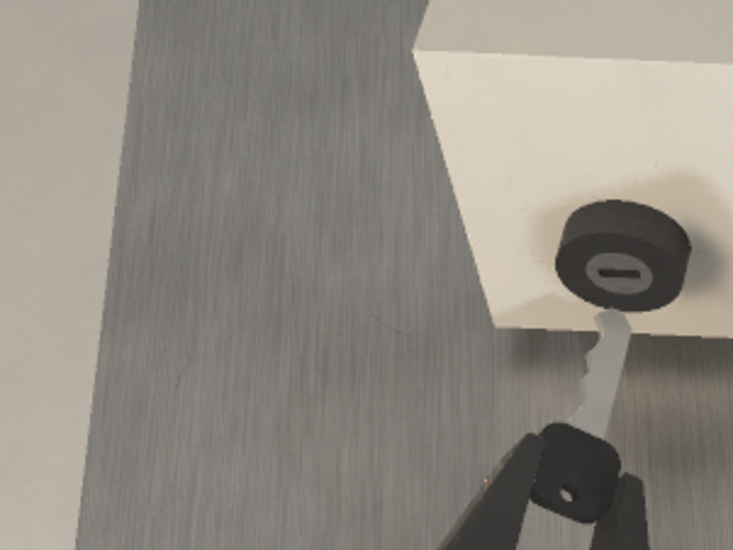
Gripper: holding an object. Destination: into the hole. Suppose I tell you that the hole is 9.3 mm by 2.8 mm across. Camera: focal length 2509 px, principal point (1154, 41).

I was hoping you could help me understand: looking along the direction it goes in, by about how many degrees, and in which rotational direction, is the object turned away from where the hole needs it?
36° clockwise

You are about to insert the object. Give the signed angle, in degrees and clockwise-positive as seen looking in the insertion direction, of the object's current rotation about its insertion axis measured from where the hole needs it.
+36°

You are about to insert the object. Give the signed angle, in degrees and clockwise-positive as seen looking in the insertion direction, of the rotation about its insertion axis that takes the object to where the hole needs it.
-36°

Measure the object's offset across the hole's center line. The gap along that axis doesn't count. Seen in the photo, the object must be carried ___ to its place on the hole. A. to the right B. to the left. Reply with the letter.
B

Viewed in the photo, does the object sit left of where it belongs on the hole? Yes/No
No

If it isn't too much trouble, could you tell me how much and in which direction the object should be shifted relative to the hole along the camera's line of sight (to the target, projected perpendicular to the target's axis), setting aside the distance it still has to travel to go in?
2.2 mm toward the camera

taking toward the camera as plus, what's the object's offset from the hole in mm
-2.2 mm

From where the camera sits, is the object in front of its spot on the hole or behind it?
behind
